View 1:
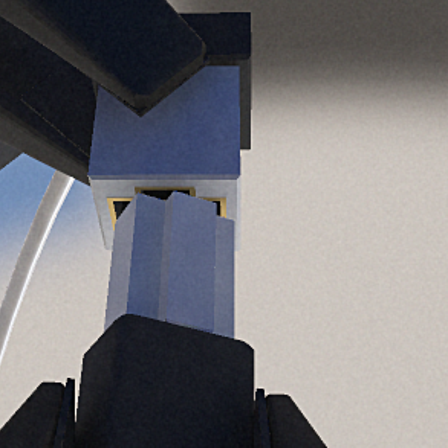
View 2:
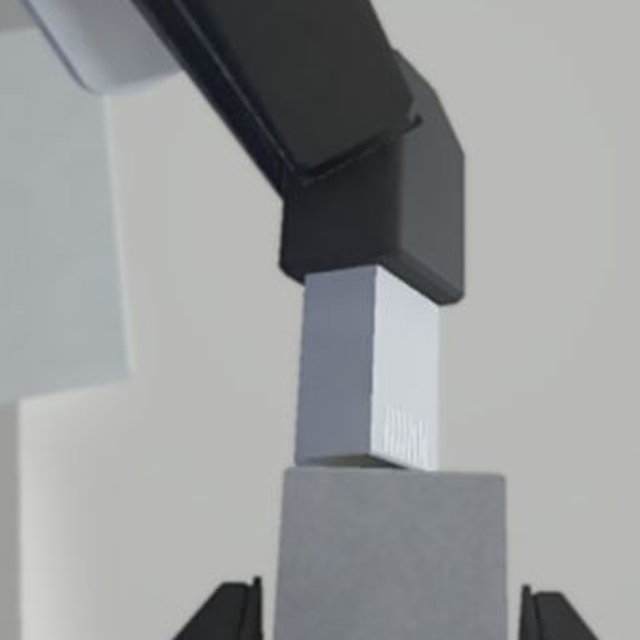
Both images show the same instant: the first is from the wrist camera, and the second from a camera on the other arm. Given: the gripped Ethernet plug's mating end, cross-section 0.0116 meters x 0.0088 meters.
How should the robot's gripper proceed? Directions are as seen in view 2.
Roll the gripped Ethernet plug 27.0° counterclockwise, as seen from its rear end. Shift the gripped Ethernet plug 2.1 mm right and 0.9 mm toward the camera. Then push it straight in.
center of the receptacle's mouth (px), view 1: (168, 217)
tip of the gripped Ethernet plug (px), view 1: (174, 219)
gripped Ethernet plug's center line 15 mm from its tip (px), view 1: (167, 348)
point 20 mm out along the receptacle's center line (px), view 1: (160, 389)
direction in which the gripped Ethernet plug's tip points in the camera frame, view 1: [0.06, -0.76, 0.65]
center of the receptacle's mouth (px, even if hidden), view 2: (394, 487)
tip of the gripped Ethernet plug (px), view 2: (368, 467)
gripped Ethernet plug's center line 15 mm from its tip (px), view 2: (374, 288)
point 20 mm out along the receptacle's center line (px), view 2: (400, 249)
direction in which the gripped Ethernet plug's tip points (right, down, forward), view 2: [-0.03, 0.92, -0.39]
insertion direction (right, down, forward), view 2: [-0.03, 0.92, -0.40]
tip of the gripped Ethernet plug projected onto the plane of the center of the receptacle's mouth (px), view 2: (367, 488)
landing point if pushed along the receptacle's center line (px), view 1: (175, 207)
